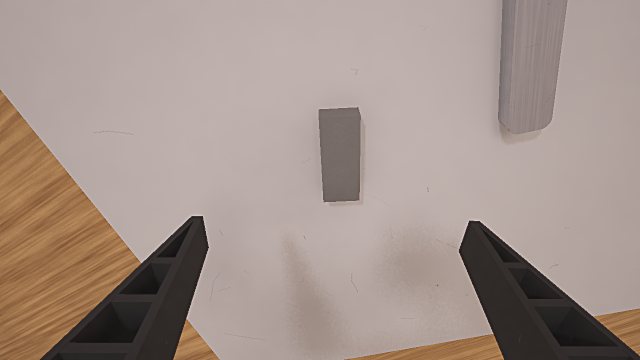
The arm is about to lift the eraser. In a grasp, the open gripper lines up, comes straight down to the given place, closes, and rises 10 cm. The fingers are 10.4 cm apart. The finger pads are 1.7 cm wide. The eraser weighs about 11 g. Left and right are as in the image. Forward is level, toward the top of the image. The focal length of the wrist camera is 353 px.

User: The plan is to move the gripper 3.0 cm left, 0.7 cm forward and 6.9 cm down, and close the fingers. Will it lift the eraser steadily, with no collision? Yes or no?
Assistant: Yes
